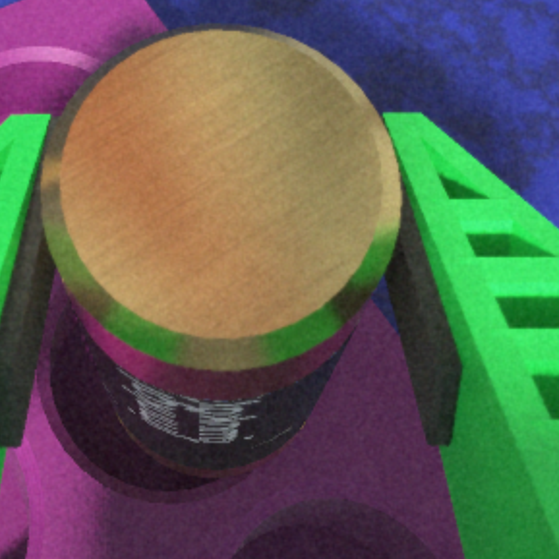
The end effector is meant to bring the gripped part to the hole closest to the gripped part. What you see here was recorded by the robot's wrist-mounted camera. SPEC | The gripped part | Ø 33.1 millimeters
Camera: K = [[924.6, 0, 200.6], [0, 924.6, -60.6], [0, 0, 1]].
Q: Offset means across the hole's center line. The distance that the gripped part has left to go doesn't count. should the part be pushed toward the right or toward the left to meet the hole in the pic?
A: toward the left

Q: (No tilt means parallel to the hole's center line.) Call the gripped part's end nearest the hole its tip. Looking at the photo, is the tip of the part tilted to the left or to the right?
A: To the right.

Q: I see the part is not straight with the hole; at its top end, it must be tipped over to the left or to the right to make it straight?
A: It must be tipped to the right.

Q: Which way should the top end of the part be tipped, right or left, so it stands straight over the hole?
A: It should be tipped right.

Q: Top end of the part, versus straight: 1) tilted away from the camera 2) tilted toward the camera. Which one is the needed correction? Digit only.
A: 1
